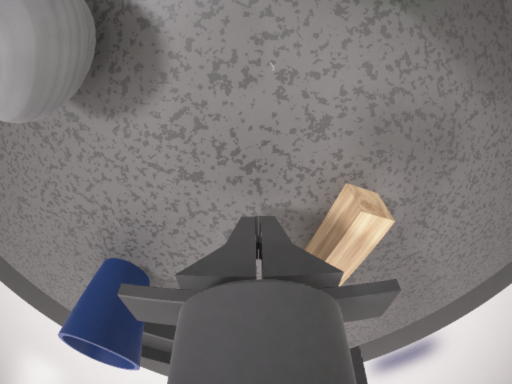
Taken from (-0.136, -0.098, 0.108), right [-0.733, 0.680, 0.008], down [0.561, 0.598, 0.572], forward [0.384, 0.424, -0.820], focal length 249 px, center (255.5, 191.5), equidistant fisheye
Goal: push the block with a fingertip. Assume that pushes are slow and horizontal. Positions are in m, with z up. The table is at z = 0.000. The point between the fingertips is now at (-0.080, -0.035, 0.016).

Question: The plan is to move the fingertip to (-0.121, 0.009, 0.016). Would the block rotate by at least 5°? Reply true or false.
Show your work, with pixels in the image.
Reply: The push goes from (258, 224) to (366, 226).
In the image, it goes mostly right.
The center of mass is at (344, 239). Projected to the push's height, it's at (345, 243).
The push's line passes above the center of mass.
Pushing right, above the center of mass, turns it clockwise.
Answer: true

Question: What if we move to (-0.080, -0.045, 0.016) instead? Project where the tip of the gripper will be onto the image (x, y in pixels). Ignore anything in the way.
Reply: (244, 213)
